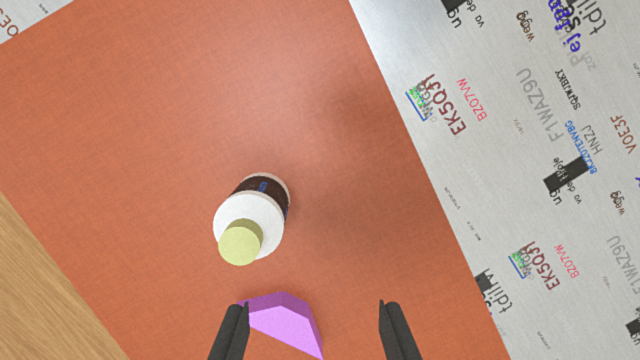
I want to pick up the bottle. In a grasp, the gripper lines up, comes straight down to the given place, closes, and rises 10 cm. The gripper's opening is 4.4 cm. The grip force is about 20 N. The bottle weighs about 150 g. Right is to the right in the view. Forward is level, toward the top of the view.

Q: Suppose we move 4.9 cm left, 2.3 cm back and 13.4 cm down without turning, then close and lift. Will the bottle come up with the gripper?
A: Yes.
